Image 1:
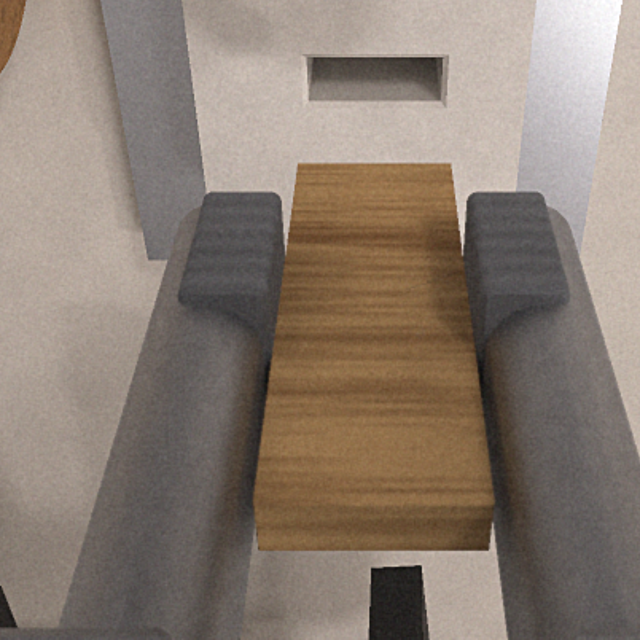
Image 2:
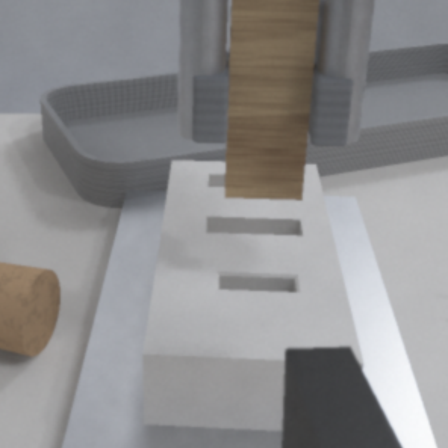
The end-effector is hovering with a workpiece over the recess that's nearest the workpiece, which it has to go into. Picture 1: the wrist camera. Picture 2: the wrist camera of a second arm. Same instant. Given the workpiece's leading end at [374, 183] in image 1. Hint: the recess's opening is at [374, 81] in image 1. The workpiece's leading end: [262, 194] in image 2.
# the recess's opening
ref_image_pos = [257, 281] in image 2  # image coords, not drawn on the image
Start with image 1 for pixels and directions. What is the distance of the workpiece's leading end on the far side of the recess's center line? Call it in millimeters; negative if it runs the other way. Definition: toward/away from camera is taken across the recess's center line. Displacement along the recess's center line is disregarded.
0.5
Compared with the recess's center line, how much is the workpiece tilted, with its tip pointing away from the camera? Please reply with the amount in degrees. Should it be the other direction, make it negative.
0
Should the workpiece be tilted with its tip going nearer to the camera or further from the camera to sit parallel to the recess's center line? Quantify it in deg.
0 deg
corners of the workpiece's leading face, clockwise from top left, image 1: [297, 162], [451, 162], [448, 203], [300, 203]
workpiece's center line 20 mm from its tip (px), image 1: [374, 296]
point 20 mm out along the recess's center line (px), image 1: [374, 159]
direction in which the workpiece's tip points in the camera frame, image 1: [0.00, -0.56, 0.83]
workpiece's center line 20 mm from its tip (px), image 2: [267, 113]
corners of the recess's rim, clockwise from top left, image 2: [219, 273], [295, 275], [297, 290], [218, 287]
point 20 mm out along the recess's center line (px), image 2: [261, 210]
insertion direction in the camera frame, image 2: [0.00, 0.89, 0.45]
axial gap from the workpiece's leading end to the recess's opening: 24.5 mm
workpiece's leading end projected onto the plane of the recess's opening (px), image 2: [257, 283]
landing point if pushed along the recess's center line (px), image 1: [374, 85]
